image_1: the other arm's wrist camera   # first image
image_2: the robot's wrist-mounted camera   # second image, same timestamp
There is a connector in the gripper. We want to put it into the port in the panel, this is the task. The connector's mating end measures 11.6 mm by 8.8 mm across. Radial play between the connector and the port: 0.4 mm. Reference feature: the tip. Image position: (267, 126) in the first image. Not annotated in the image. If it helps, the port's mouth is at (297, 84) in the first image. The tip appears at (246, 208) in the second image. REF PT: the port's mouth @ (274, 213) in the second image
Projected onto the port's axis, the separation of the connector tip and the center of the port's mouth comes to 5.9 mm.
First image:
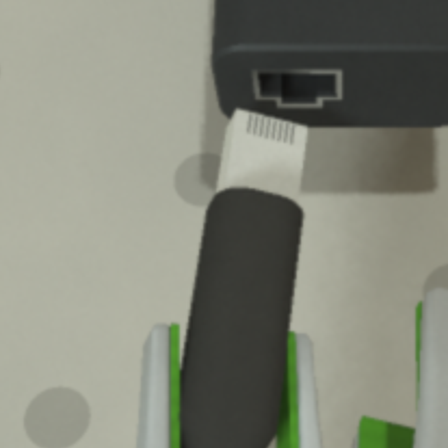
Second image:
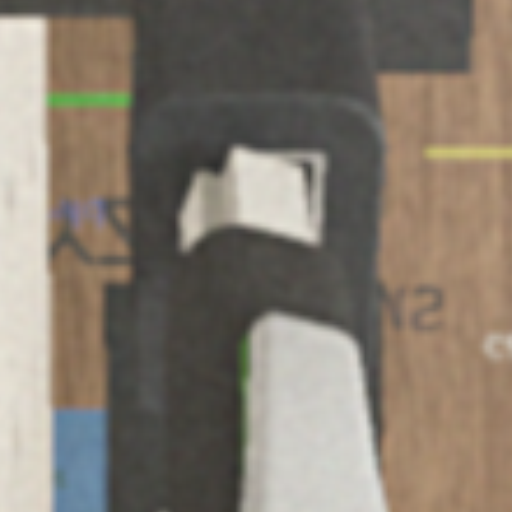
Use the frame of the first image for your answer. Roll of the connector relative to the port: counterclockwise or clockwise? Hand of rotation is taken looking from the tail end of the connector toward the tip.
clockwise

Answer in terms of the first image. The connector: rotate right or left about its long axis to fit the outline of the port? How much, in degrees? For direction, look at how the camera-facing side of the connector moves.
left, 19 deg

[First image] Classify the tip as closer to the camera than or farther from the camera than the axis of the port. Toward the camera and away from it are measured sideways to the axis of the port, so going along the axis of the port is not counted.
farther

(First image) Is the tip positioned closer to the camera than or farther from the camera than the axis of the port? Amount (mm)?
farther, 3 mm

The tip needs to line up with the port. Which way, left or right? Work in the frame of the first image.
right

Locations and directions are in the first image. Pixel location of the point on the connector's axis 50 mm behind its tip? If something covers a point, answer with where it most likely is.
(223, 427)

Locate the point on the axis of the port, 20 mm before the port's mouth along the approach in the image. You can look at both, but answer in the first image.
(294, 197)

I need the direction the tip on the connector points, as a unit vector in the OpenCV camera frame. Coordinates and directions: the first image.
[0.08, -0.89, 0.44]

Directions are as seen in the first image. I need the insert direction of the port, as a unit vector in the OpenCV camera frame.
[-0.01, -0.91, 0.42]

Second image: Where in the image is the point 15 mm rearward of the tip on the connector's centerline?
(254, 295)

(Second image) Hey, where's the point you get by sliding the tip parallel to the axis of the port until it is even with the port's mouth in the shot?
(245, 172)

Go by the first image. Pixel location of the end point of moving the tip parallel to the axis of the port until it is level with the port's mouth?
(268, 94)
